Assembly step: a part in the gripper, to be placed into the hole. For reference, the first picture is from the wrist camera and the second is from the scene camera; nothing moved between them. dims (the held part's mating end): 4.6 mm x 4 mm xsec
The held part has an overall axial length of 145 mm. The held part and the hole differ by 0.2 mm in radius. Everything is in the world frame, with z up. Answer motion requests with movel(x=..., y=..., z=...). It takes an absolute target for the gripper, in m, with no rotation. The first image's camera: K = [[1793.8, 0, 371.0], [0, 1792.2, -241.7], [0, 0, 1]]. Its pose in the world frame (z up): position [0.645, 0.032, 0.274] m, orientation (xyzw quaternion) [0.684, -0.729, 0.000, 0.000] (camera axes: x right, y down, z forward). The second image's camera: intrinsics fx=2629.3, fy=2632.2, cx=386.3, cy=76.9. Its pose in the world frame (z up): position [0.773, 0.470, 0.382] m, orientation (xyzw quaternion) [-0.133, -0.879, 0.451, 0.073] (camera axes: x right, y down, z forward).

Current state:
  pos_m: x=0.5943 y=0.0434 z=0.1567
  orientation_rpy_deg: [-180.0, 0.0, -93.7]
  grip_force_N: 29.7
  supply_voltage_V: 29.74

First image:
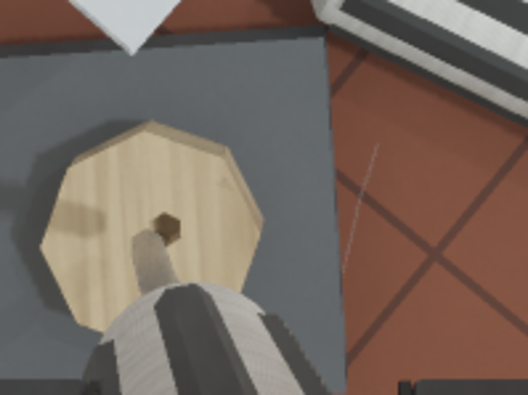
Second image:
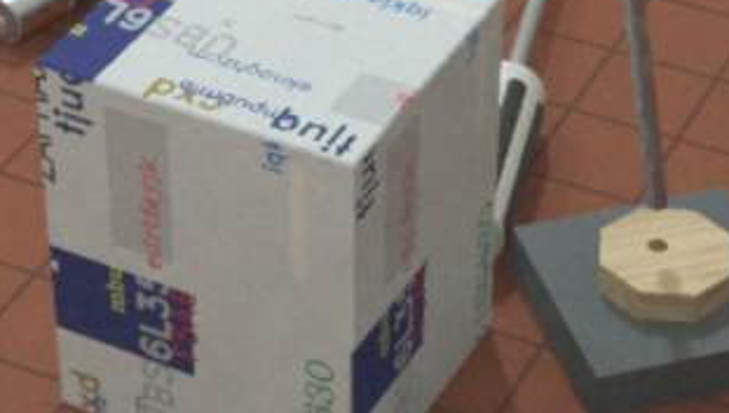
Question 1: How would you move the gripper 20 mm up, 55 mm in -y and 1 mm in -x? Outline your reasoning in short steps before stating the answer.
Now at x=0.5943 y=0.0434 z=0.1567
Move by x=-0.0010 y=-0.0550 z=0.0200
x: 0.5943 - 0.0010 = 0.5933
y: 0.0434 - 0.0550 = -0.0116
z: 0.1567 + 0.0200 = 0.1767
Final answer: movel(x=0.5933, y=-0.0116, z=0.1767)

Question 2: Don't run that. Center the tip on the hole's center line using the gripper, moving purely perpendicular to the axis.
movel(x=0.5932, y=0.0423, z=0.1567)

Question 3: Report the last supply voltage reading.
29.74 V
